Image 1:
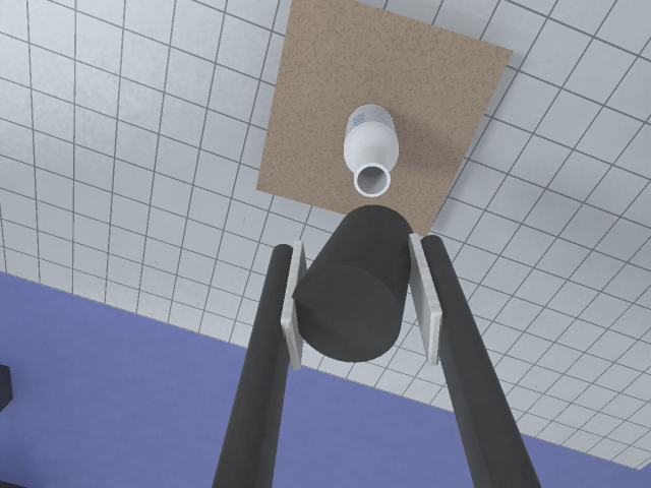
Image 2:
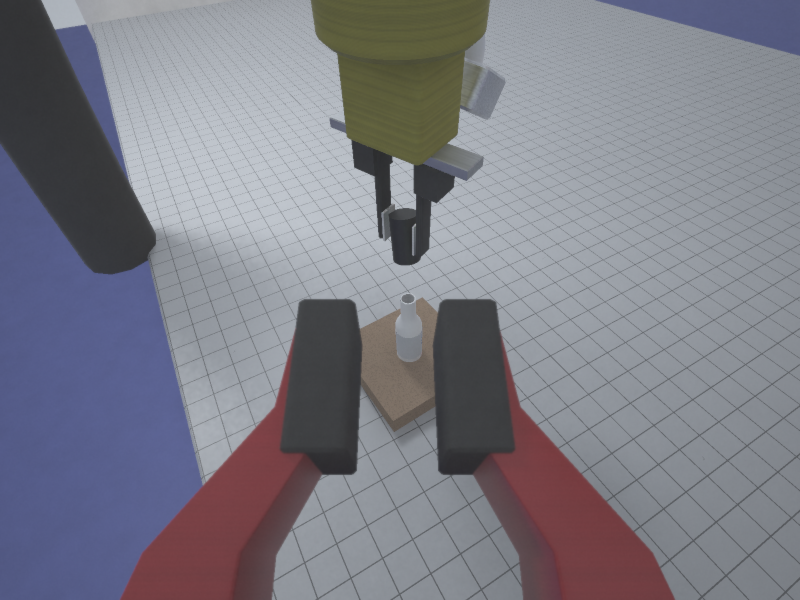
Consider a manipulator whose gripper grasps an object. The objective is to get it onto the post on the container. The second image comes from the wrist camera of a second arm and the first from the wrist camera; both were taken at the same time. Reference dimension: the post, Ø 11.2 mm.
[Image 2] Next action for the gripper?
Swing the object's tail end 2.8 degrees to the right and 12.4 degrees nearer to the camera, pivoting on its leading end. Then slide it straight on.
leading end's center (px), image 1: (374, 242)
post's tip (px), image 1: (372, 180)
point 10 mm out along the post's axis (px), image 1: (372, 193)
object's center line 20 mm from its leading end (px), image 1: (357, 283)
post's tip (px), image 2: (408, 298)
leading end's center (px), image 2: (406, 259)
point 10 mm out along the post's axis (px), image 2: (407, 288)
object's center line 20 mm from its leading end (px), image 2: (404, 230)
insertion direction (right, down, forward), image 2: [0.04, 0.69, 0.72]
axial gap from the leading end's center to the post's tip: 37.1 mm
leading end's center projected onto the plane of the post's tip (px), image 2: (408, 298)
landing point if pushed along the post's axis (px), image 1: (372, 181)
